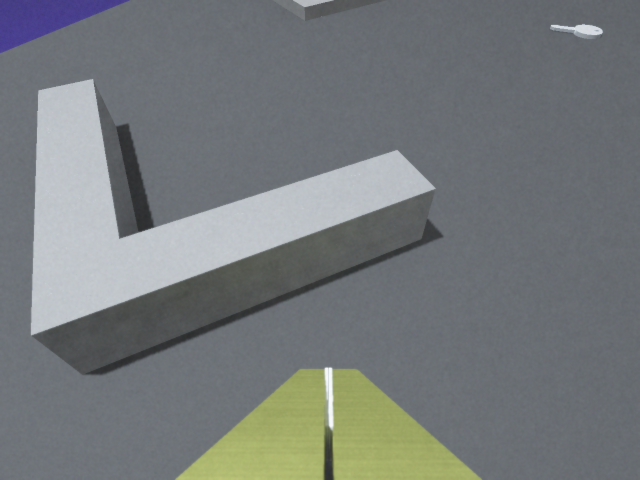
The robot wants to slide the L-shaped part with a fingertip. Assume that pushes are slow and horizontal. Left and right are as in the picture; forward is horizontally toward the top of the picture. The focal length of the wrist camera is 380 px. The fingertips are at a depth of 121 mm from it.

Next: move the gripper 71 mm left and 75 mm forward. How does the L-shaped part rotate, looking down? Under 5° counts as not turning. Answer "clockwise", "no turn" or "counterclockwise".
no turn
